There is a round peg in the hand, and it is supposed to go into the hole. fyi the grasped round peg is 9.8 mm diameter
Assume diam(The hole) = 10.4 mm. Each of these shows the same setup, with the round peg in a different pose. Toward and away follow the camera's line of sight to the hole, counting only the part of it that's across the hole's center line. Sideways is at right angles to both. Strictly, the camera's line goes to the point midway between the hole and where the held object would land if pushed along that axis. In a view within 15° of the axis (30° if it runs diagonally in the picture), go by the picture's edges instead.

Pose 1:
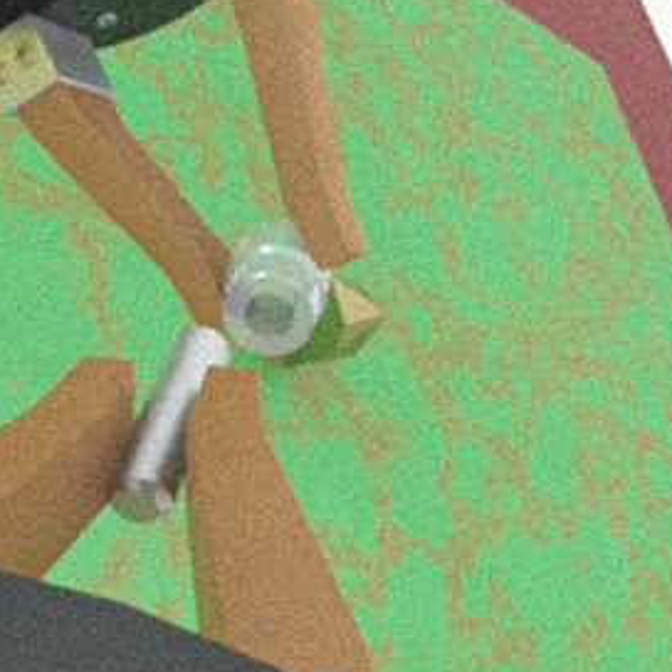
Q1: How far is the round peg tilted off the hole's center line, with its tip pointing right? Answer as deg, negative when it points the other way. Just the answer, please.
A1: 1
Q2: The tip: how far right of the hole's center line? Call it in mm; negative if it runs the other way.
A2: -9.5
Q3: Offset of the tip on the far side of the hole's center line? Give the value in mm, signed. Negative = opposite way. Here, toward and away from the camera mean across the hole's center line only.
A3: -2.8

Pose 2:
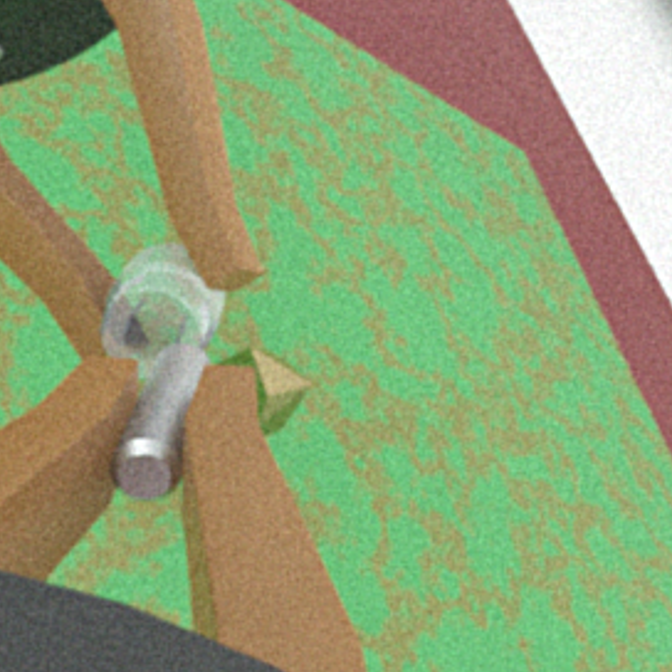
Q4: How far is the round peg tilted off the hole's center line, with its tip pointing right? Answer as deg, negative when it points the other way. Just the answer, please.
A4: 0
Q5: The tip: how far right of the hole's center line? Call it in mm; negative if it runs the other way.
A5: 7.3

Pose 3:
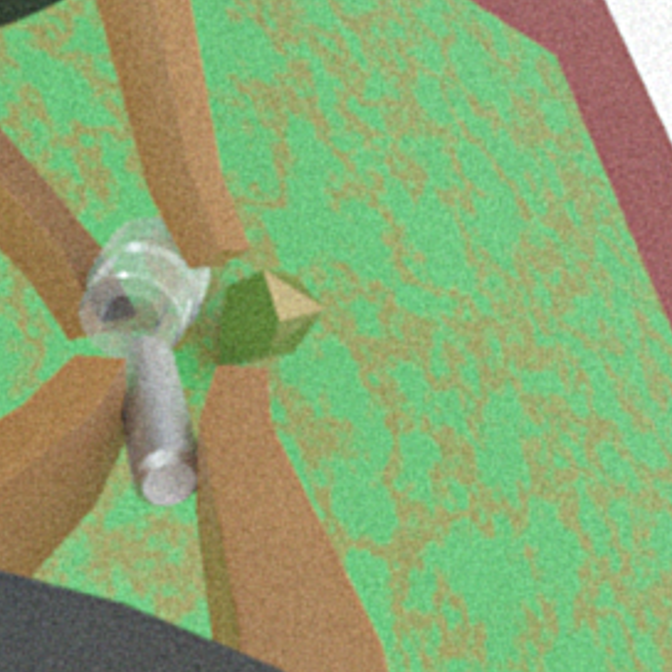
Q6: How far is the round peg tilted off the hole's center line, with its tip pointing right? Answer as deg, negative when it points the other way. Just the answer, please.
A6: -17
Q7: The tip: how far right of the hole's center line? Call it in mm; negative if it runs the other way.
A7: 4.6

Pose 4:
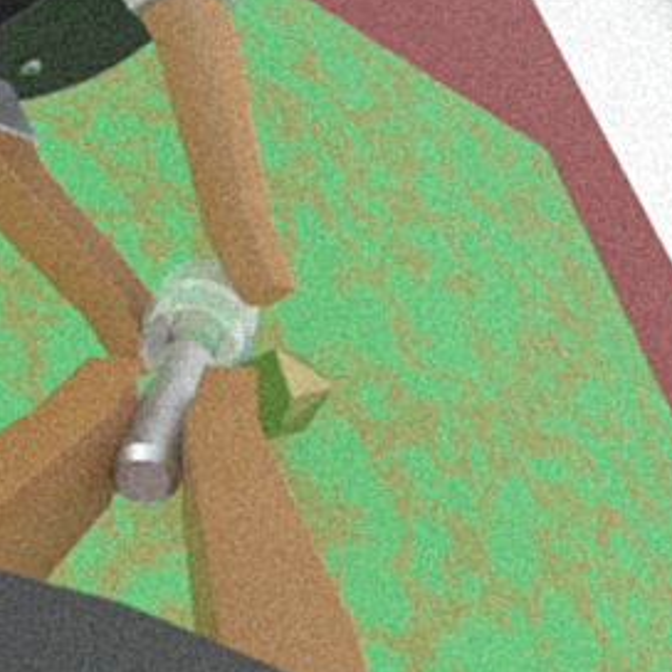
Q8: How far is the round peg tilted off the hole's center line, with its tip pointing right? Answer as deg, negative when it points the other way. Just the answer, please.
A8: -1
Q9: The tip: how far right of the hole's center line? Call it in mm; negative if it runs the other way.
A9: 0.5
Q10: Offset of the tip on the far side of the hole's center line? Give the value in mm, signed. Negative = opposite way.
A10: -3.6

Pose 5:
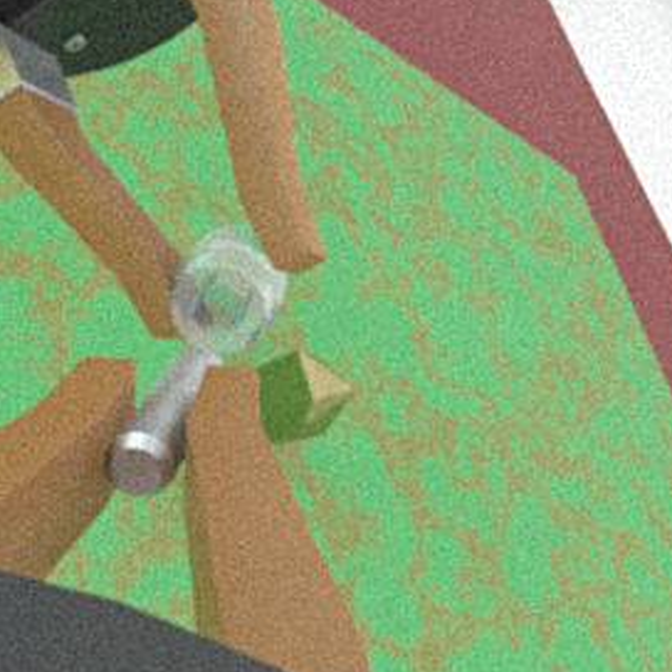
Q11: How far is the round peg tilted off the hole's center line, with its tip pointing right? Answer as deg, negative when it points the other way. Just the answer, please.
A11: 3
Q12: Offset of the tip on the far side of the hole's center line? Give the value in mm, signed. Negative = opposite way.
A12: 5.0
